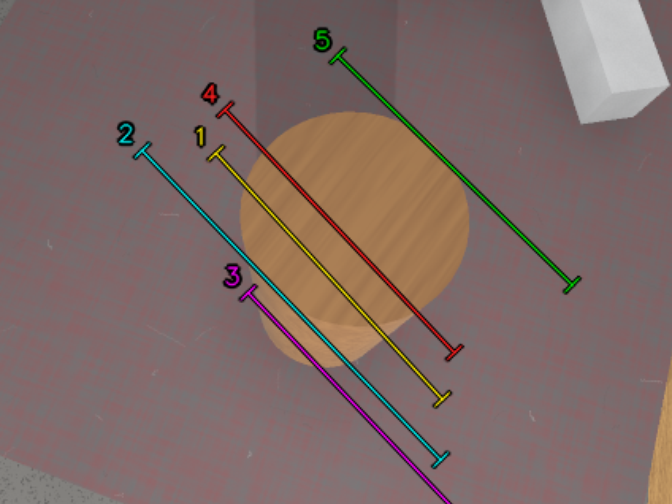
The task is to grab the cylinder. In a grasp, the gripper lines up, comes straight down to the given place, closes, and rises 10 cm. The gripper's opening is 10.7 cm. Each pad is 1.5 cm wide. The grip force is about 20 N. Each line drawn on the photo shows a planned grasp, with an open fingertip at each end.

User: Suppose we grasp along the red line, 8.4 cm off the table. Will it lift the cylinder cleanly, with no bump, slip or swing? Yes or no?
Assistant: Yes
